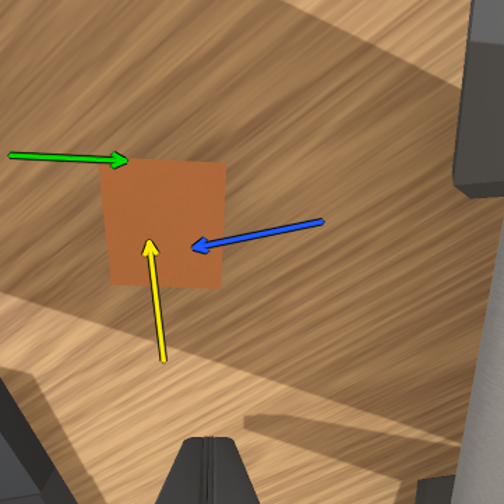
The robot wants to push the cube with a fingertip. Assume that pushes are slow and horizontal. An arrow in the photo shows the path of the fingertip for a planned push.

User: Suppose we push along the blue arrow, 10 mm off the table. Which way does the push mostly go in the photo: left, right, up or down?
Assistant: left

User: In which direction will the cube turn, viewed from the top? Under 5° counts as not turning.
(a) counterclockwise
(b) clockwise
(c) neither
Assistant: b
